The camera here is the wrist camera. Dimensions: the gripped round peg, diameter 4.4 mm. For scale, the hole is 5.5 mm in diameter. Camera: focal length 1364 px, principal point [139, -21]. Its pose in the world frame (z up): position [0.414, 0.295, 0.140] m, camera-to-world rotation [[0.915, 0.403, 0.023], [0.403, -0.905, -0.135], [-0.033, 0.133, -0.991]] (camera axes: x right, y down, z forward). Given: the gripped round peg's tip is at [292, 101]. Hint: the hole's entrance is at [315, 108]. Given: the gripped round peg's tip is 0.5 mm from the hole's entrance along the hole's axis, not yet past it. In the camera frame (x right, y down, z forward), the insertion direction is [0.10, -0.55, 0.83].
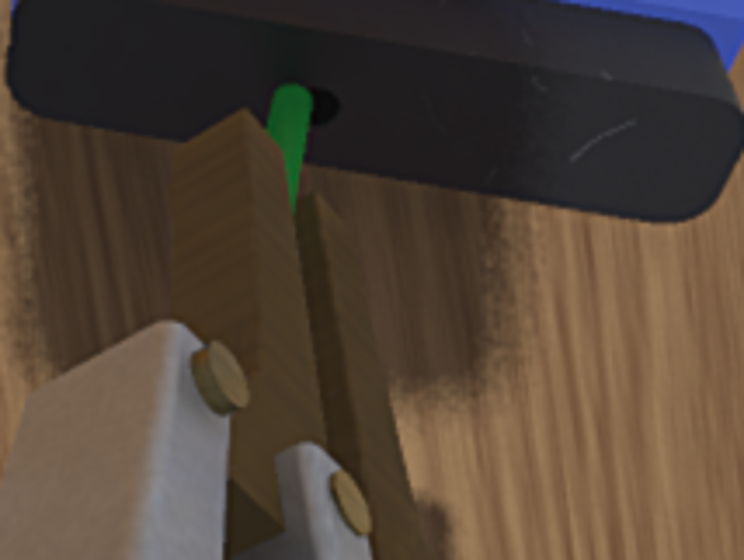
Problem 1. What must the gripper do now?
Tilt the gripped round peg's tail end 5° to the right and 9° away from the viewer, pivoting on its tip. Shift the gripped round peg 3 mm to the right and 1 mm away from the viewer. Then push it straight in.
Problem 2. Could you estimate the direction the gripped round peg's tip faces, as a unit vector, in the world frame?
[0.03, 0.33, -0.94]
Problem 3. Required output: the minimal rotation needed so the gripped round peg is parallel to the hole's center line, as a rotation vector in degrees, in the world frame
[6, 8, 3]
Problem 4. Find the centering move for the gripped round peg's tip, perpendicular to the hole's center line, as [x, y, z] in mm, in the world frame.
[3.0, 0.0, -0.4]
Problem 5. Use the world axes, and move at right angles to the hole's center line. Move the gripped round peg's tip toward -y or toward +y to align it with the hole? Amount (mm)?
0 mm
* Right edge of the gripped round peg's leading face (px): [311, 102]
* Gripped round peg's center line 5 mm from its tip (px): [288, 123]
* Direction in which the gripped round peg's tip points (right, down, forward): [0.20, -0.41, 0.89]
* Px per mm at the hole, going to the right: 8.6
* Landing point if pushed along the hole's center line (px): [292, 98]
